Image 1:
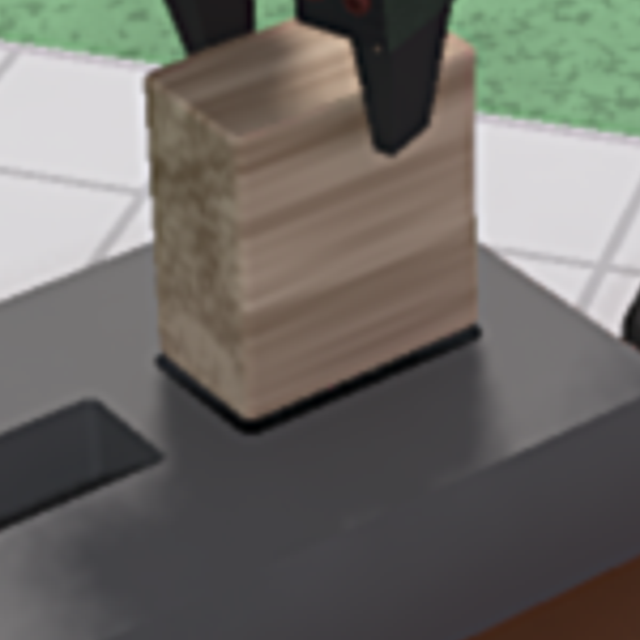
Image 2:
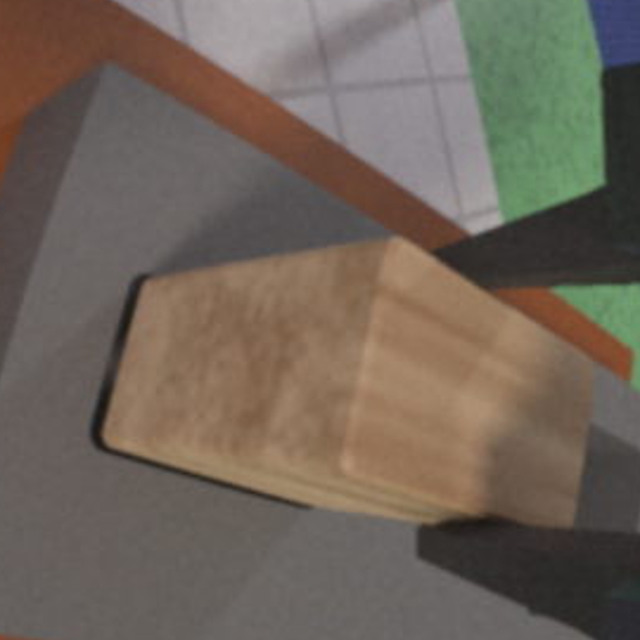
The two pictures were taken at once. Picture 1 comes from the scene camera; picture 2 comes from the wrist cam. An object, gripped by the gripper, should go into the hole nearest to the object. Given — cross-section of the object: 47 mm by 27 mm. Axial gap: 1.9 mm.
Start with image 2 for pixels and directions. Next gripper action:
It's lined up and straight, so slide it straight in.

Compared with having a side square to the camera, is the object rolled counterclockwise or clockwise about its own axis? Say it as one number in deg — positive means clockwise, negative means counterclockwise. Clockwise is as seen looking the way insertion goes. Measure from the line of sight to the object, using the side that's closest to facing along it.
+15

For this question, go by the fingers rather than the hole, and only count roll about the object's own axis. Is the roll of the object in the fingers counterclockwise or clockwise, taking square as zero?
clockwise

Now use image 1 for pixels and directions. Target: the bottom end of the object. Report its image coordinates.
[319, 336]

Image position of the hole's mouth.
[319, 346]

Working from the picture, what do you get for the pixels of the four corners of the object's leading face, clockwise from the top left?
[161, 350], [384, 258], [475, 323], [250, 420]

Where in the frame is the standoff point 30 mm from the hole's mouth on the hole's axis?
[314, 191]

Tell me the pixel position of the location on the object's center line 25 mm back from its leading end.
[315, 207]

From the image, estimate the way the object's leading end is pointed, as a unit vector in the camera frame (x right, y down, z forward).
[0.01, 0.84, 0.54]

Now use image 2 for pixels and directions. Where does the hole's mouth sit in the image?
[231, 400]

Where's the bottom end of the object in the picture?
[238, 400]

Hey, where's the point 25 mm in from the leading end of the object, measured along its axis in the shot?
[343, 404]

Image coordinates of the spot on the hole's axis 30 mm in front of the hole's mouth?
[357, 404]

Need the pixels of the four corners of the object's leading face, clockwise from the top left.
[147, 280], [348, 369], [319, 502], [103, 439]

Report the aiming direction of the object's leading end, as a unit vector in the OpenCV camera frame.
[-0.73, 0.02, 0.69]

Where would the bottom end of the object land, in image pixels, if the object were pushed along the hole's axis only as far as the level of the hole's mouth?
[231, 400]

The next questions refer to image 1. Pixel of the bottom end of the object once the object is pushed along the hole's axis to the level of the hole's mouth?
[319, 346]

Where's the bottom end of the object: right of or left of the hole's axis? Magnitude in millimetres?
0.0 mm
